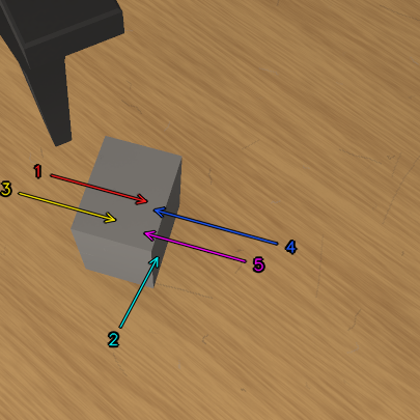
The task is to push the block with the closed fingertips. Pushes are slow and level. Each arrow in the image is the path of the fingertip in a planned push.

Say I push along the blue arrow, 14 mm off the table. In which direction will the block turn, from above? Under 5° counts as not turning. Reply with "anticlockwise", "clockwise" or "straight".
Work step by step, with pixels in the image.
The push goes from [276, 243] to [155, 210].
In the image, it goes mostly left.
The center of mass is at [130, 216]. Projected to the push's height, it's at [131, 224].
The push's line passes above the center of mass.
Pushing left, above the center of mass, turns it counterclockwise.
Answer: anticlockwise
